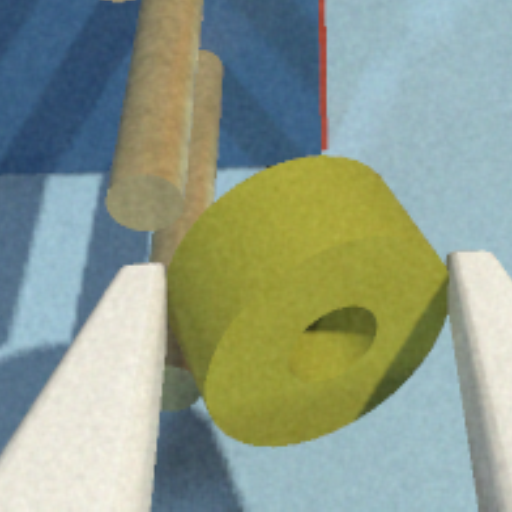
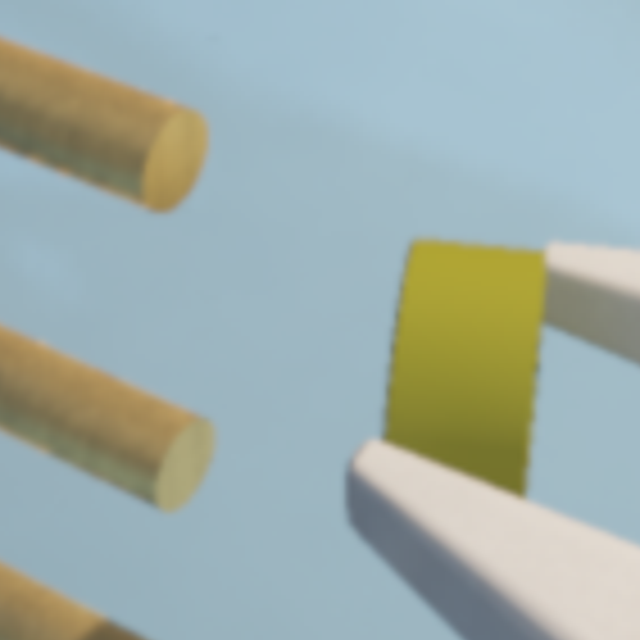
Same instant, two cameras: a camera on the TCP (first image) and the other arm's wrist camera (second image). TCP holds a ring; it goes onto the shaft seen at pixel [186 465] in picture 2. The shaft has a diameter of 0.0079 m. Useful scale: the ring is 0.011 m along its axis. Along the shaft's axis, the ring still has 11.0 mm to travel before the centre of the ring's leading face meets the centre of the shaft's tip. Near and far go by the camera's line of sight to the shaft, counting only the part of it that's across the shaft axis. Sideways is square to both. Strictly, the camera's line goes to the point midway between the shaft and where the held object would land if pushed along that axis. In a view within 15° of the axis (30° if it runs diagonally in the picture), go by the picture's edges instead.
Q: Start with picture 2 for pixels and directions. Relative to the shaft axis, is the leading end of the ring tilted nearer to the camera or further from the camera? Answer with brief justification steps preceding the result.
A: If it were straight, the ring would be seen about 68° from end-on
It's seen about 85° from end-on
Its back end leans 85 - 68 = 17° further from the camera, so its leading end points nearer to the camera
Final answer: Nearer
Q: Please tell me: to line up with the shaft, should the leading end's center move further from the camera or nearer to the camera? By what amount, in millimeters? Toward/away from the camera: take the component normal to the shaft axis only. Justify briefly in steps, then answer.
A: Picture 2: leading end at (399, 380), shaft at (186, 465)
Picture 1: leading end at (282, 255), shaft at (145, 203)
Let g be the gap along the axis, d the offset away from picture 2's camera, and s the offset downward in picture 2
s ≈ -12.9 mm
In picture 2 it looks 12.7 mm out along the axis: 0.9 g + 0.44 d + 0.02 s = 12.7
In picture 1 it looks 13.2 mm across the axis (right is positive): 0.8 d - 0.59 s = 13.2
Solving: g = 11.0 mm, d = 7.0 mm
Final answer: 7.0 mm nearer
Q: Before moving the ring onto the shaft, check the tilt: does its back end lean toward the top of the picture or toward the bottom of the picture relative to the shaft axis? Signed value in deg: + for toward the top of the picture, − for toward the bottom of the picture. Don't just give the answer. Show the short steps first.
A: Leading end at (399, 380)
10 mm back along its center line: (523, 394)
If it were straight, that would be at (509, 427)
The difference has a component of 37.5 px toward the top of the picture
At about 12.75 px/mm, that's 37.5 / 12.75 = 2.9 mm
Its back end leans asin(2.9 / 10) = 17° that way, so its leading end points toward the bottom of the picture
Final answer: 17
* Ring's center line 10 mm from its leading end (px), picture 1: (329, 337)
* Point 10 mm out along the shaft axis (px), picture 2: (292, 515)
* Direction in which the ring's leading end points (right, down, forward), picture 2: [-0.99, -0.09, 0.13]
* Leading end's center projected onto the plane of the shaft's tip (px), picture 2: (286, 332)
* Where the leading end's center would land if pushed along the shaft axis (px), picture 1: (282, 171)
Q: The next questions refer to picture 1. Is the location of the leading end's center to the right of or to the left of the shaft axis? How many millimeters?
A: 13.6 mm right
